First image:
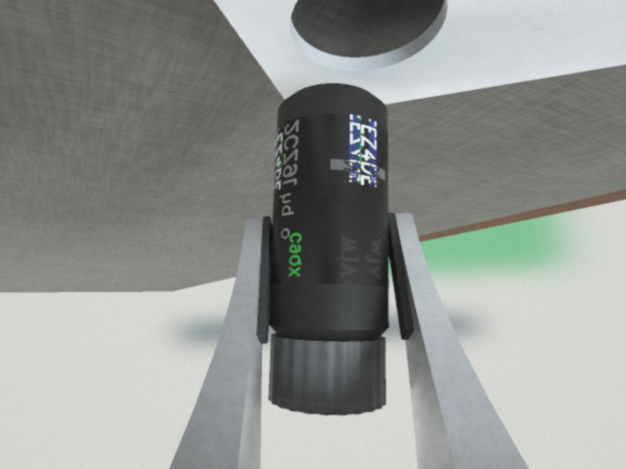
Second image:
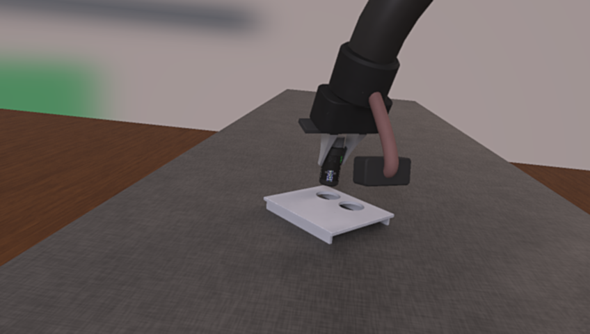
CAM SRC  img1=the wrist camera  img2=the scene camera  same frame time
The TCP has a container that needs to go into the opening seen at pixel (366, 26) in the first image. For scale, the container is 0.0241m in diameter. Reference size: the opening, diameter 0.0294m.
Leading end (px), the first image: (332, 107)
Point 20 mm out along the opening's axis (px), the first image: (372, 123)
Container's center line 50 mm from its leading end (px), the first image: (327, 340)
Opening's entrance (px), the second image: (328, 195)
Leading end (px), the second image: (328, 184)
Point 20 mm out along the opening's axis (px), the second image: (330, 179)
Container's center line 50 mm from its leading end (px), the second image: (334, 144)
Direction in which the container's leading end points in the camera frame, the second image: [-0.12, 0.96, 0.23]
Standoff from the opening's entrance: 9 mm
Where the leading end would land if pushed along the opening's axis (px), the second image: (327, 191)
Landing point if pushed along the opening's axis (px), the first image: (330, 69)

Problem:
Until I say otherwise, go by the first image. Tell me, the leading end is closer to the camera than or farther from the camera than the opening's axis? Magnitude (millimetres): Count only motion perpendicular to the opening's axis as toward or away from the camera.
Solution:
Farther, 13 mm

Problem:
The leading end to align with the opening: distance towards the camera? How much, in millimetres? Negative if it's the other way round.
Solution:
13

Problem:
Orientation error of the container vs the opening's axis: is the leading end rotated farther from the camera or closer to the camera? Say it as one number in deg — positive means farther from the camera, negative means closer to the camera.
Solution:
-0.6

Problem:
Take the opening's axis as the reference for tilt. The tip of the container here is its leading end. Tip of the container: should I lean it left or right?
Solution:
Left.

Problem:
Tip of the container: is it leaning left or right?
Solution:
Right.

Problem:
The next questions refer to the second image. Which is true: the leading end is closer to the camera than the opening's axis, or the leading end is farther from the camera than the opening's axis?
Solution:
Farther

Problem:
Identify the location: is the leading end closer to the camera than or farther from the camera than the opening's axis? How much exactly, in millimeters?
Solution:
Farther, 15 mm

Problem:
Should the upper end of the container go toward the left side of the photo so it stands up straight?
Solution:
Yes

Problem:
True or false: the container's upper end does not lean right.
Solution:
false

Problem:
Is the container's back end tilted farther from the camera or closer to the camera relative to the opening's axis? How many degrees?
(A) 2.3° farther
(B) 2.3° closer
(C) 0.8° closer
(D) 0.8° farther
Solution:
A

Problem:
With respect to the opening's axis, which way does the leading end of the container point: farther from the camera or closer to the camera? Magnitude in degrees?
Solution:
Closer, 2.3°
